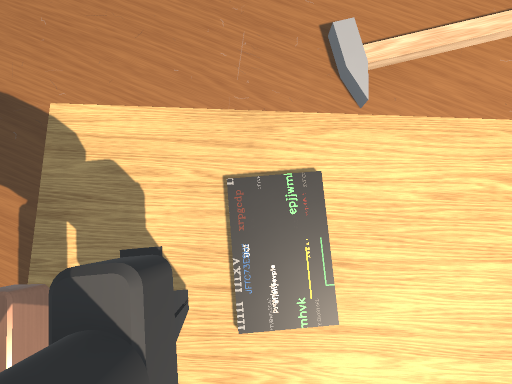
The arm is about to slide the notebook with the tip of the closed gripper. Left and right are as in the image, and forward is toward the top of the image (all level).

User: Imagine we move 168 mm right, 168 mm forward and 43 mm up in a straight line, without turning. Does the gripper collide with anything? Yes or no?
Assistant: No
